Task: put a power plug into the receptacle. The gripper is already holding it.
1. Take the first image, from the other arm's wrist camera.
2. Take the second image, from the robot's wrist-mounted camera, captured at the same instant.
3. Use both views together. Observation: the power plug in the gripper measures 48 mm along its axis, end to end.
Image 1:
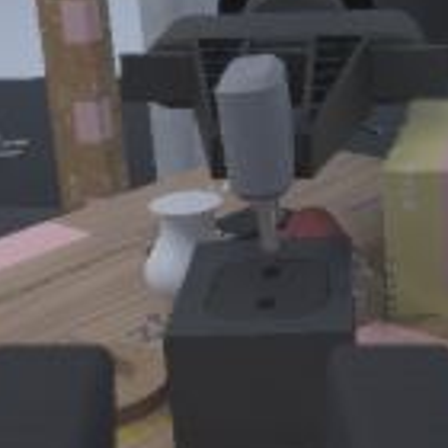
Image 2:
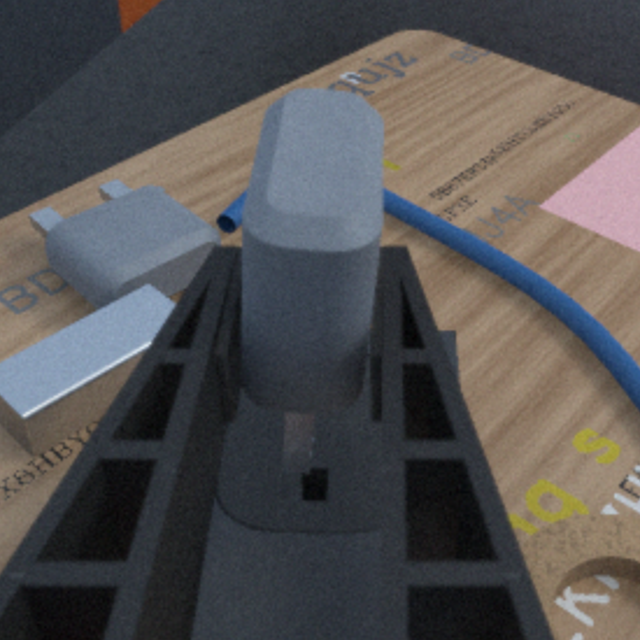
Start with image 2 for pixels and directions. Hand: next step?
Tilt the power plug's tail end 3 degrees to the left, pivoting on its lower end. Shift the power plug 2.4 mm to the right and 5.8 mm away from the viewer. Then slide it straight in.
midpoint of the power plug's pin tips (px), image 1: [273, 234]
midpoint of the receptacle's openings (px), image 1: [268, 287]
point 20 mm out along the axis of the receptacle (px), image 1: [263, 220]
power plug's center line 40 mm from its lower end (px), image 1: [254, 96]
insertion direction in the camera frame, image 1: [0.09, 0.96, 0.27]
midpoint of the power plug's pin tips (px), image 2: [303, 403]
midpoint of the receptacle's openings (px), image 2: [318, 433]
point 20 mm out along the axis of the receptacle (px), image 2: [317, 348]
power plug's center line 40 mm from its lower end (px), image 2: [316, 199]
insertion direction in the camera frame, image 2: [-0.04, 0.81, 0.58]
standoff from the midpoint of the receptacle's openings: 13.4 mm
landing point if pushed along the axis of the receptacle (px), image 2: [304, 459]
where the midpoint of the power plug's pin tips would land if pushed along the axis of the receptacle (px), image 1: [277, 279]
